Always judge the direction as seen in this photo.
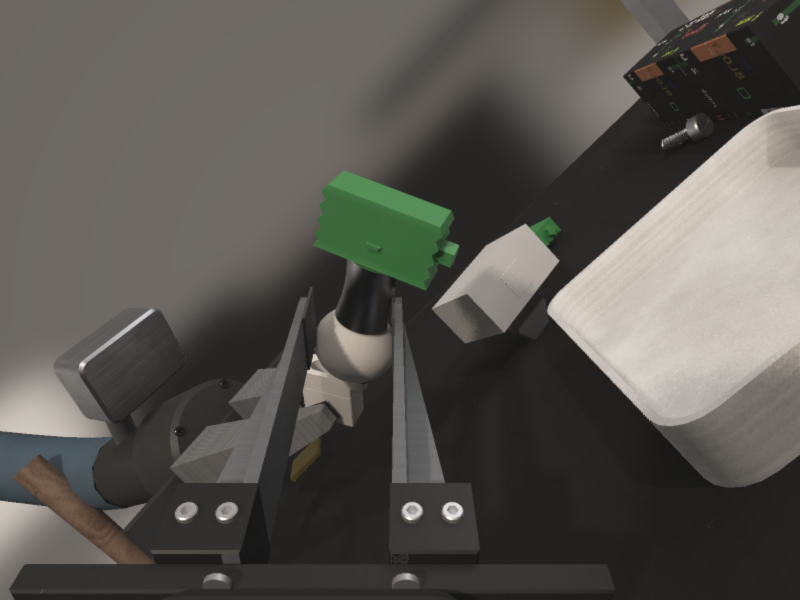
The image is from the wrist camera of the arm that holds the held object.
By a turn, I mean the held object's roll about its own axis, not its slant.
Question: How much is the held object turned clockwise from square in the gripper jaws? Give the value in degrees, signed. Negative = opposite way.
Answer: +20
